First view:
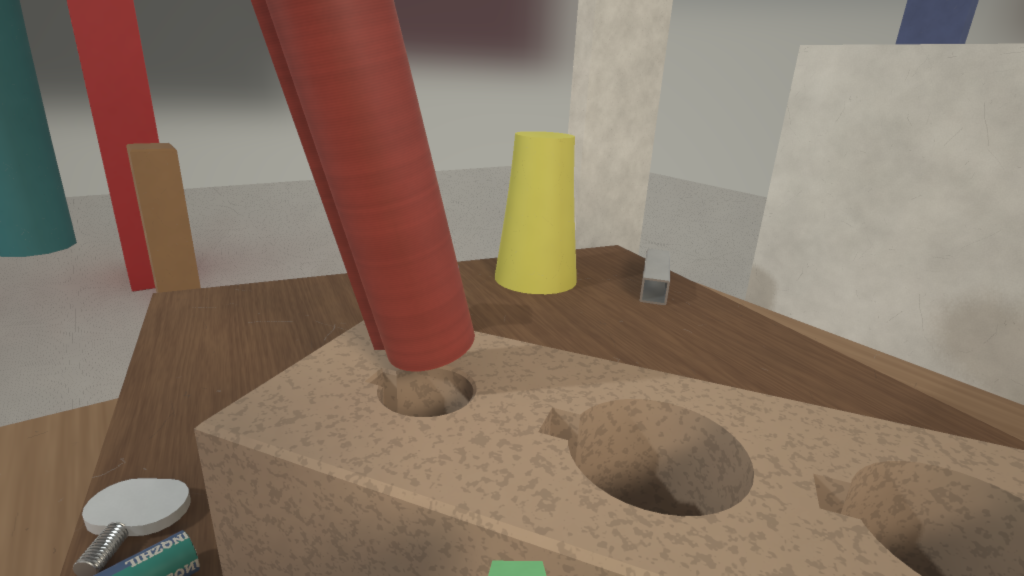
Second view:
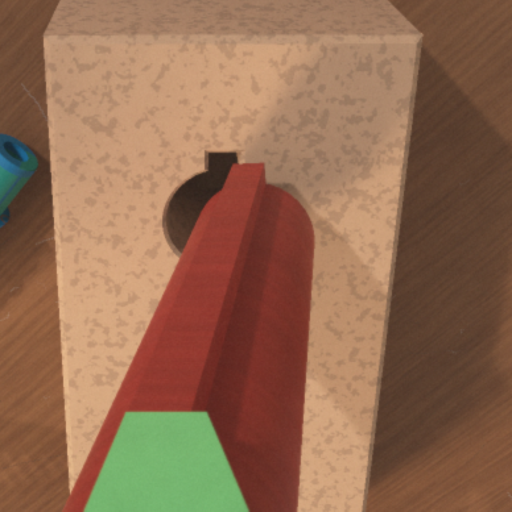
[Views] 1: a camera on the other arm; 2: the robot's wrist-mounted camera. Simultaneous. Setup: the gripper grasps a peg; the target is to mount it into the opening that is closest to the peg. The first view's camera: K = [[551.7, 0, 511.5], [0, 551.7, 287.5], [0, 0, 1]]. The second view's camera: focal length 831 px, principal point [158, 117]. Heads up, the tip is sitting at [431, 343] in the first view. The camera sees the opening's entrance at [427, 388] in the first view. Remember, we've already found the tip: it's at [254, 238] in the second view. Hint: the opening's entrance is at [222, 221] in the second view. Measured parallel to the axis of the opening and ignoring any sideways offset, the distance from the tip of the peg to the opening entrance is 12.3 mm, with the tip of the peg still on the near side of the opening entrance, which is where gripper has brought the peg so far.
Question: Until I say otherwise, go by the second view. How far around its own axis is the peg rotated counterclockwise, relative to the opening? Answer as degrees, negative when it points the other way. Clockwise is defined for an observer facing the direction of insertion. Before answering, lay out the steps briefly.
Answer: Across its tip, its midline runs from [196, 239] to [314, 237]
Matched to the opening, that would run from [196, 233] to [314, 243]
So it's rolled about 6° counterclockwise
=> 6
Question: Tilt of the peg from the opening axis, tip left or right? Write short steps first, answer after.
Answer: Tip at [254, 238]
50 mm back along its center line: [229, 337]
If it were straight, that would be at [281, 376]
The difference has a component of 45.1 px left
At about 5.45 px/mm, that's 45.1 / 5.45 = 8.3 mm
Its rear end leans asin(8.3 / 50) = 10° that way, so its tip points right
=> Right
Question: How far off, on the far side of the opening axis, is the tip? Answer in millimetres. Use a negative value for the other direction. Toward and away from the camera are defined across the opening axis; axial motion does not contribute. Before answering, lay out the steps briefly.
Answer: The second view: tip at [254, 238], opening at [222, 221]
The first view: tip at [431, 343], opening at [427, 388]
Let g be the gap along the axis, d the offset away from the second view's camera, and s the offset to the right in the second view
s ≈ 7.1 mm
In the second view it looks 4.9 mm out along the axis: 0.49 g + 0.87 d - 0.03 s = 4.9
In the first view it looks 14.1 mm out along the axis: 0.85 g - 0.18 d + 0.5 s = 14.1
Solving: g = 12.2 mm, d = -1.0 mm
=> -1.0
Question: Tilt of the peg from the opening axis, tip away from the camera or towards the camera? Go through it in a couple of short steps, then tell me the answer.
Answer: Tip at [254, 238]
50 mm back along its center line: [229, 337]
If it were straight, that would be at [281, 376]
The difference has a component of 40.6 px towards the camera
At about 4.44 px/mm, that's 40.6 / 4.44 = 9.1 mm
Its rear end leans asin(9.1 / 50) = 10° that way, so its tip points away from the camera
=> Away
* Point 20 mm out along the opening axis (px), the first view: [426, 331]
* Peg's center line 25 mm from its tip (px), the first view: [411, 275]
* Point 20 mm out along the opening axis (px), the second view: [228, 263]
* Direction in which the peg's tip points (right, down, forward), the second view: [0.20, -0.22, 0.95]
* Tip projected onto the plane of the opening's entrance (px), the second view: [249, 213]
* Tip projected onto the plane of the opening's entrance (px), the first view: [431, 376]
